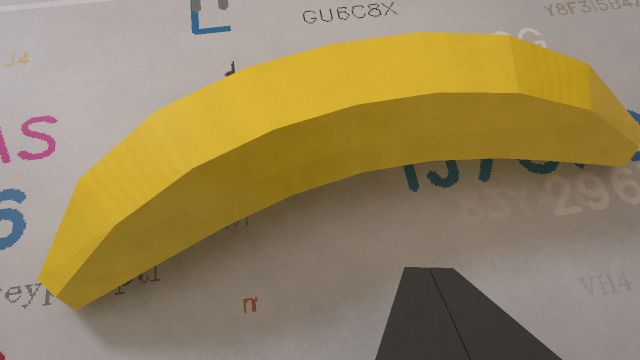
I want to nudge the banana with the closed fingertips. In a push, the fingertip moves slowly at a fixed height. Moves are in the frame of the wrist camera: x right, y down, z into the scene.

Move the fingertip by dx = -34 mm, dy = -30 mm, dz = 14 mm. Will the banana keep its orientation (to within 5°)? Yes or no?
No

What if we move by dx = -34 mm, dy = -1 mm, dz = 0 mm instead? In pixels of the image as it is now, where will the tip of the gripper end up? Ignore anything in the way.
(231, 297)
